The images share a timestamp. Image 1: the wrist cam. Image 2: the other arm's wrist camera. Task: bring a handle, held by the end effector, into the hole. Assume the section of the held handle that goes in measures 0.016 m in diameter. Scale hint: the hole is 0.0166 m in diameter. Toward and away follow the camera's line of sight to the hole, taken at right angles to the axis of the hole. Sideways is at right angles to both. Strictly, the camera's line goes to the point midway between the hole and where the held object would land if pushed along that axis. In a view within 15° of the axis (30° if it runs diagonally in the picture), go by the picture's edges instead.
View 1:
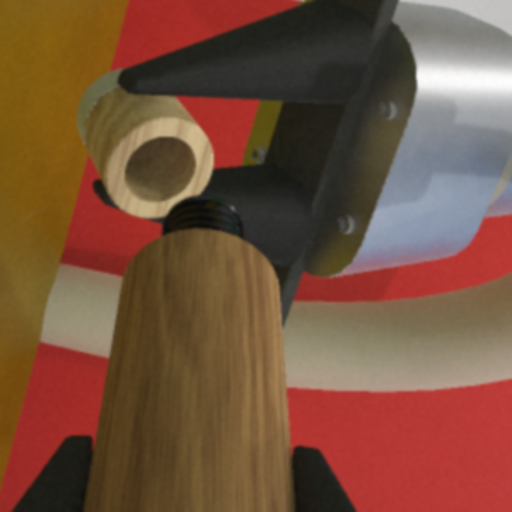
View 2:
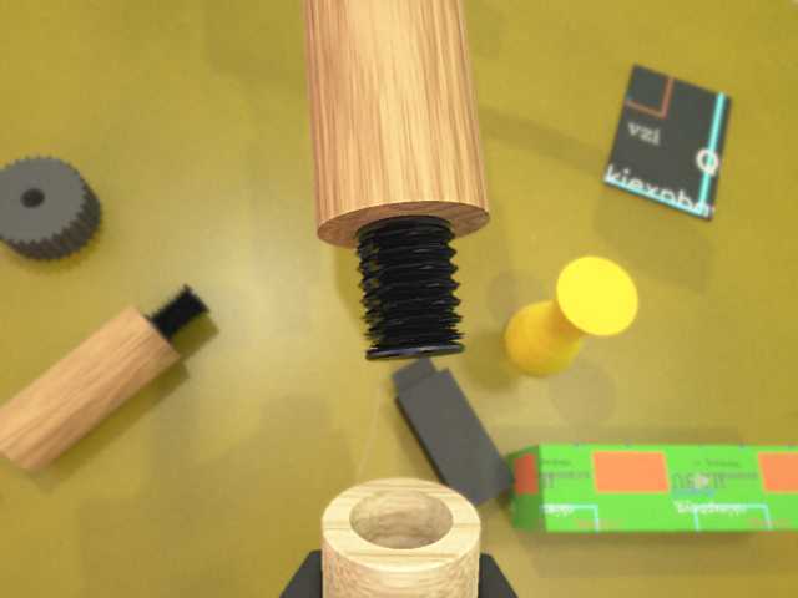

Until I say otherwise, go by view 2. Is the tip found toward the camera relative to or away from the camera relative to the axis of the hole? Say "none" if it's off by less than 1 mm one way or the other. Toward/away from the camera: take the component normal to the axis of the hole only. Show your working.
View 2: tip at [415, 356], hole at [401, 516]
View 1: tip at [203, 227], hole at [160, 169]
Let g be the gap along the axis, d the offset away from view 2's camera, and s the offset to the right in view 2
s ≈ 1.8 mm
In view 2 it looks 22.7 mm out along the axis: 0.84 g + 0.54 d - 0.01 s = 22.7
In view 1 it looks 13.7 mm out along the axis: 0.56 g - 0.56 d - 0.61 s = 13.7
Solving: g = 26.8 mm, d = 0.4 mm
Final answer: none
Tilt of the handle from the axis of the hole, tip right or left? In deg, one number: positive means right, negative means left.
6
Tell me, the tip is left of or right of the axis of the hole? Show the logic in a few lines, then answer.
Tip at [415, 356], hole at [401, 516]
Gap along the axis ≈ 26.8 mm
Pushed straight in, it lands at [412, 516]
Its miss has a component of 11.2 px right
Scale that way ≈ 6.24 px/mm
Offset = 11.2 / 6.24 = 1.8 mm
Final answer: Right
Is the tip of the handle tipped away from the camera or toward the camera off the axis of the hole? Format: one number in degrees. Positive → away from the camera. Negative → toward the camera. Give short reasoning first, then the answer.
If it were straight, the handle would be seen about 72° from end-on
It's seen about 93° from end-on
Its back end leans 93 - 72 = 21° away from the camera, so its tip points toward the camera
Final answer: -21
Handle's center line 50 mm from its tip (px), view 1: [193, 438]
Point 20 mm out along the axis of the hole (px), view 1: [190, 217]
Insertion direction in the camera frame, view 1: [-0.35, -0.40, 0.85]
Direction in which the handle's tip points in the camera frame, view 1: [0.03, -0.43, 0.90]
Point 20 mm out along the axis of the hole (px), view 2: [403, 399]
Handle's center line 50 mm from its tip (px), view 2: [386, 50]
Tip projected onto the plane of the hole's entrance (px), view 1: [161, 162]
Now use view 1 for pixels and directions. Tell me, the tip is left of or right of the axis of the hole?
Right
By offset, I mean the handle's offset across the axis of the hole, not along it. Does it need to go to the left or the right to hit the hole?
left
